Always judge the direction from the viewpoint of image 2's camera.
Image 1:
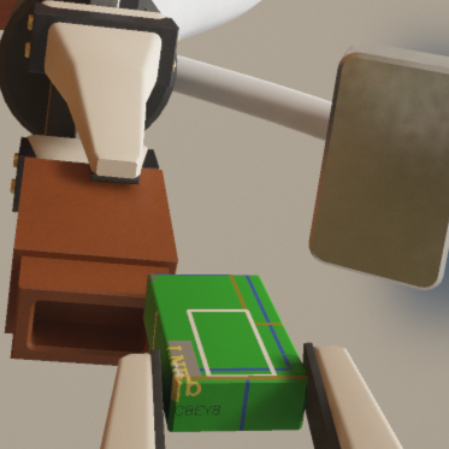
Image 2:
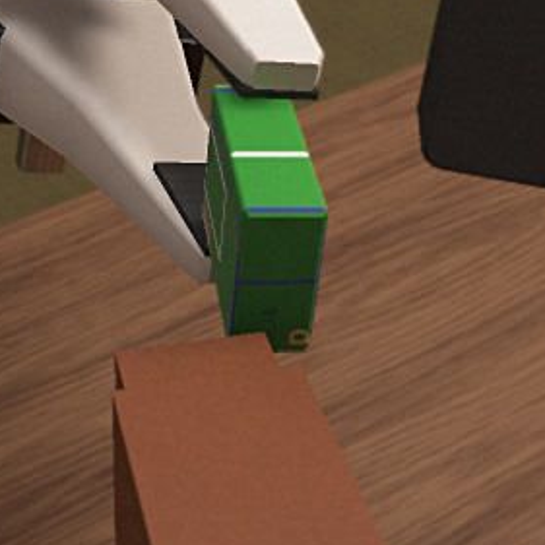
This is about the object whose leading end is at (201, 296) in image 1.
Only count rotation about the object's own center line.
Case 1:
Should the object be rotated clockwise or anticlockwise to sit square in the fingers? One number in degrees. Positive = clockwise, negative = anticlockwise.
8
